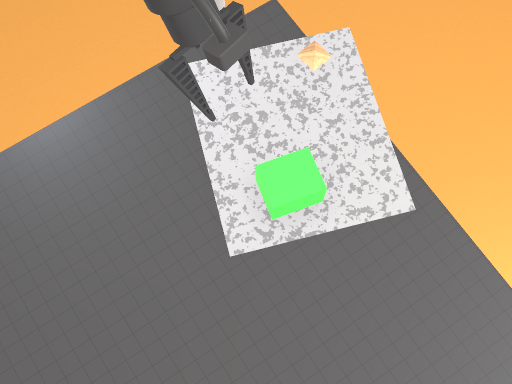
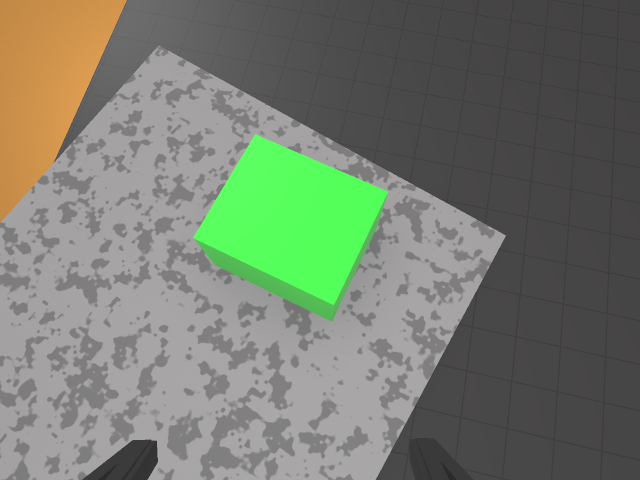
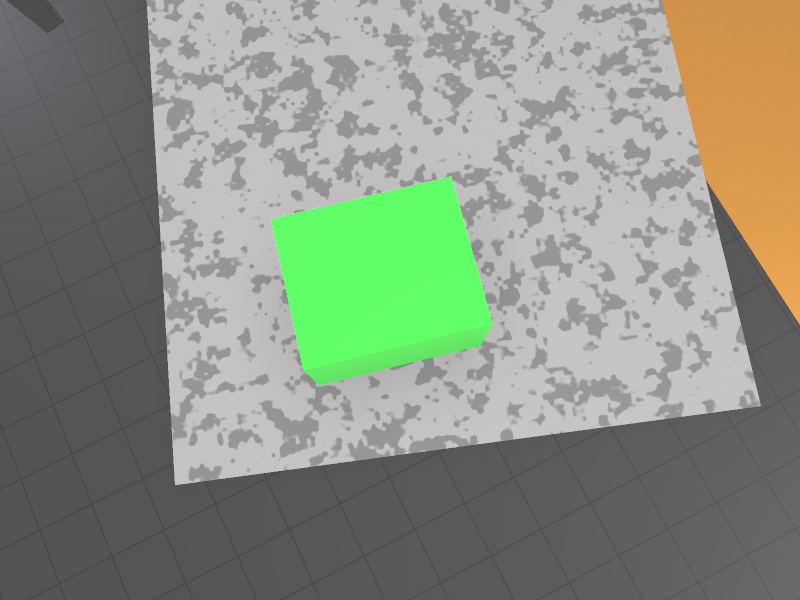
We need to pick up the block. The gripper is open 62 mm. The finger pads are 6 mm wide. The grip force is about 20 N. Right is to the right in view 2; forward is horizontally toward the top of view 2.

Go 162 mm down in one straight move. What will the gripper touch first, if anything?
The table
